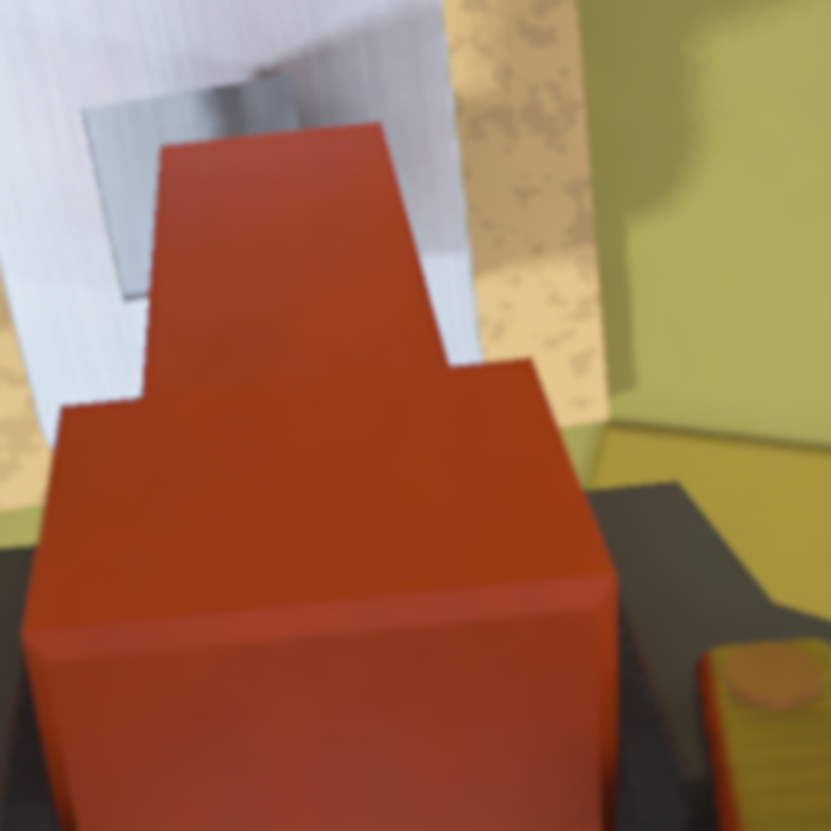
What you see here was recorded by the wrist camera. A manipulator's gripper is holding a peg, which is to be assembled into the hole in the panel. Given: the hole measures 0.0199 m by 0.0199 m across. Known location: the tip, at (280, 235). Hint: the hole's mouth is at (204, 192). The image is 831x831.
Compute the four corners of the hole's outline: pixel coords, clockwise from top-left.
(80, 108), (291, 73), (322, 271), (123, 302)

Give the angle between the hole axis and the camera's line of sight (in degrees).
20

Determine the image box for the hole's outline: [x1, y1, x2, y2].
[80, 73, 322, 302]

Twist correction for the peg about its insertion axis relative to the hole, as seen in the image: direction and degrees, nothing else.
counterclockwise 4°

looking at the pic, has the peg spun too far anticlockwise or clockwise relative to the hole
clockwise

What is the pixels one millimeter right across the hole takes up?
10.4

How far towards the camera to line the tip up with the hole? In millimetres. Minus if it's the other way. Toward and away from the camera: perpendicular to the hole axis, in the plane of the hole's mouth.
+0.8

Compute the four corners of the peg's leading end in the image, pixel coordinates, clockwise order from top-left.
(165, 147), (375, 125), (389, 319), (190, 339)

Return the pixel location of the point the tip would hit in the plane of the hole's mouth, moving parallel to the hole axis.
(278, 199)

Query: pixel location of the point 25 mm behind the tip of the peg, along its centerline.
(291, 350)

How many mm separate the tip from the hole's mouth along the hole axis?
9.5 mm

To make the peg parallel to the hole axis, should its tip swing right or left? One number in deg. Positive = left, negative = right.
-1
